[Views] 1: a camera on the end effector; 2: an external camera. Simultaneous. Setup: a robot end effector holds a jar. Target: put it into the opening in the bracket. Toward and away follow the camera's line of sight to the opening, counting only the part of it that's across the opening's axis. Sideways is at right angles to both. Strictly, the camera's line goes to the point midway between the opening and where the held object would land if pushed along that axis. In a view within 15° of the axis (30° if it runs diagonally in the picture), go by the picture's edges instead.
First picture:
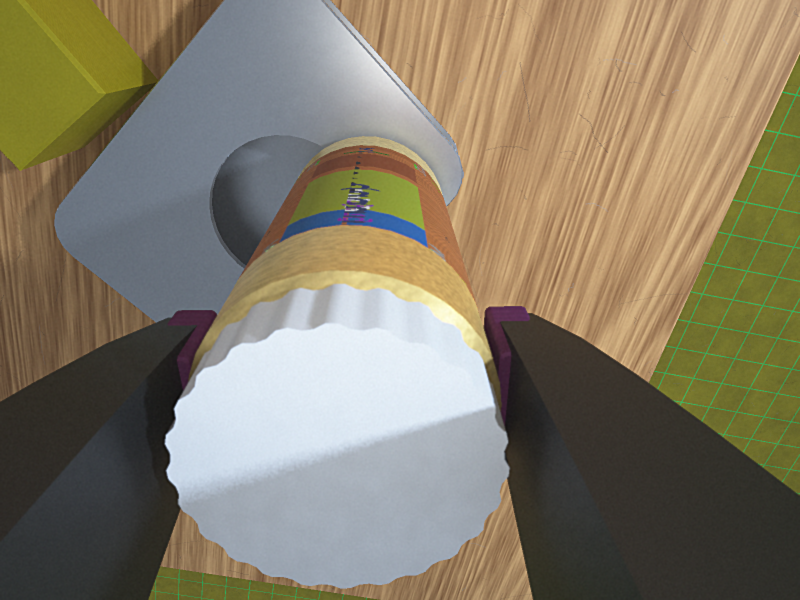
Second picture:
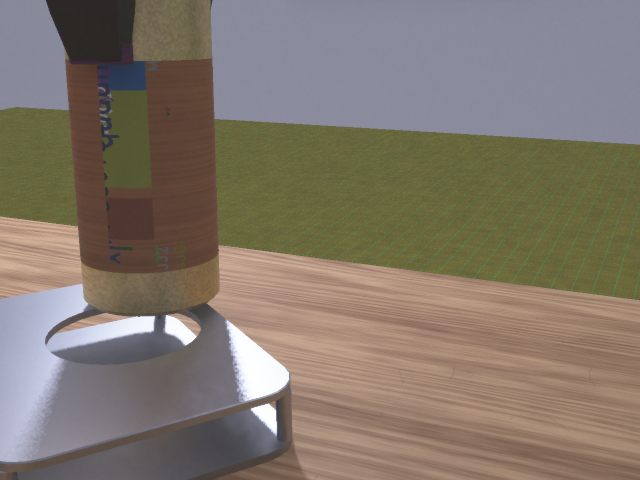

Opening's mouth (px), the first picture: x=287, y=214
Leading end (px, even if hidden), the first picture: x=368, y=212
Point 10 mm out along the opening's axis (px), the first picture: x=281, y=224
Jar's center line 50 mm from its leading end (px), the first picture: x=362, y=269
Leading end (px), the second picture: x=153, y=295
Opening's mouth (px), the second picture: x=124, y=331
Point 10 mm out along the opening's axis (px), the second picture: x=122, y=305
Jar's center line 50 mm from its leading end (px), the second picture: x=146, y=168
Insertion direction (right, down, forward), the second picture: [0.01, 0.95, 0.30]
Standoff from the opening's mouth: 2.5 mm
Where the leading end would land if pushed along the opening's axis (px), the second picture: x=153, y=301
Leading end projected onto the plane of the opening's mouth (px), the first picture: x=369, y=210

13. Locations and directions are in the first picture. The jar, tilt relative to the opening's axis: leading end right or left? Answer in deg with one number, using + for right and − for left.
-3

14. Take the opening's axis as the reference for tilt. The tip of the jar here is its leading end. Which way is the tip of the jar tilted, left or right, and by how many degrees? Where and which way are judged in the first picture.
Left, 3 degrees

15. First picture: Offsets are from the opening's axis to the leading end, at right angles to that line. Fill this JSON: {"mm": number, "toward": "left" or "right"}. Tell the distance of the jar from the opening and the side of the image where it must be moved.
{"mm": 24.5, "toward": "left"}

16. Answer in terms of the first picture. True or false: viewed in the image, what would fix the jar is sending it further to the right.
False

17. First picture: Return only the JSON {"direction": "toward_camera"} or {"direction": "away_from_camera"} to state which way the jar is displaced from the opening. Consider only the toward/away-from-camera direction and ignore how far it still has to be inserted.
{"direction": "toward_camera"}

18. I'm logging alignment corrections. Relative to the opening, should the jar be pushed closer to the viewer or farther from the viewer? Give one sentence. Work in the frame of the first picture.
It should be pushed farther from the viewer.
